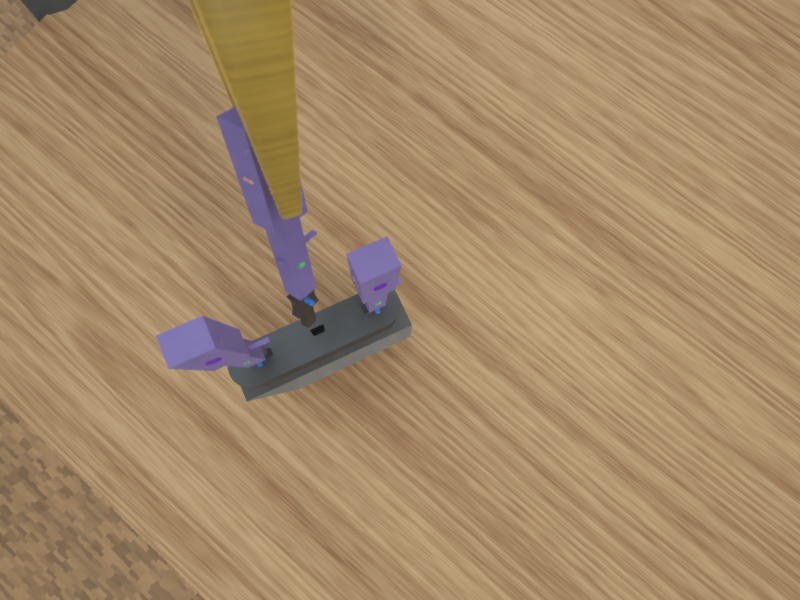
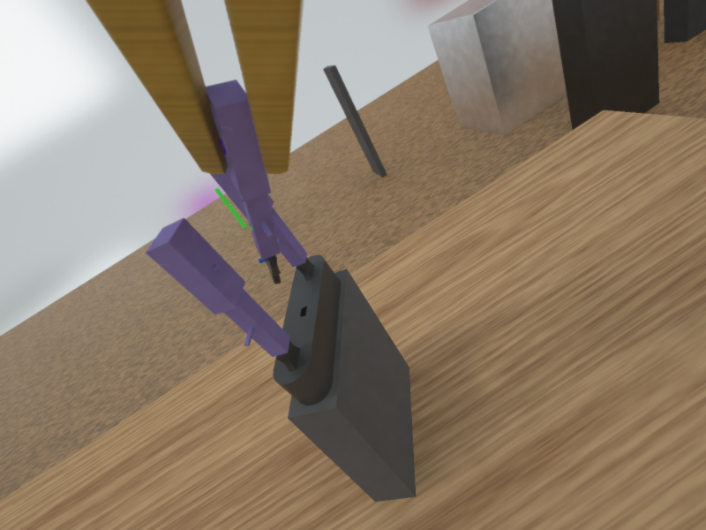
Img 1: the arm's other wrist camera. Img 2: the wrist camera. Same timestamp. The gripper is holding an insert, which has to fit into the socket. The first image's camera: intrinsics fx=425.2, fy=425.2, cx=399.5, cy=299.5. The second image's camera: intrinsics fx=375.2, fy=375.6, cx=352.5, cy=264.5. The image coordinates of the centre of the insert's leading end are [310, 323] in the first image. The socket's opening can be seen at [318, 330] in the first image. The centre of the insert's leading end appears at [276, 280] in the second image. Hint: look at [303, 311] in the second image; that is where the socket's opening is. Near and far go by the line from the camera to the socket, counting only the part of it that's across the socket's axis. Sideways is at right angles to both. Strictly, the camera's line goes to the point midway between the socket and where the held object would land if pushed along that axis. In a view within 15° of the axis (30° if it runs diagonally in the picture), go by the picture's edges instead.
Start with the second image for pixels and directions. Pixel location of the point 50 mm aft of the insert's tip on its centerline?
[251, 187]

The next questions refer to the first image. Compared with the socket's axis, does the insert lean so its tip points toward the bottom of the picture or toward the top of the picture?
Down

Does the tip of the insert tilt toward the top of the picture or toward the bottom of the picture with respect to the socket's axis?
Down

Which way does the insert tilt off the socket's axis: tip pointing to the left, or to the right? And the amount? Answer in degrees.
Right, 3°

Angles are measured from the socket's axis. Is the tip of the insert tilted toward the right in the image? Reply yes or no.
yes

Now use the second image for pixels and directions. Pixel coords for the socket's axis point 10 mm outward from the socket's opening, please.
[291, 298]

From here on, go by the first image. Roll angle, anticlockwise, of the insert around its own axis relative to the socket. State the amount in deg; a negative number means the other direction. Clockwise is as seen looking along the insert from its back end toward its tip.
28

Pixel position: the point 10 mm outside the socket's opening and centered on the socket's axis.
[314, 327]

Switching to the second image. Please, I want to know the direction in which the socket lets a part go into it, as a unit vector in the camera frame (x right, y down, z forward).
[0.45, 0.67, 0.58]

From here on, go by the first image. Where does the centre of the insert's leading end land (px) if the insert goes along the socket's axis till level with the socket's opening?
[318, 330]

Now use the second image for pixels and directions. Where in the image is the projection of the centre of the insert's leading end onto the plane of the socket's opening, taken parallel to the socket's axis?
[303, 311]
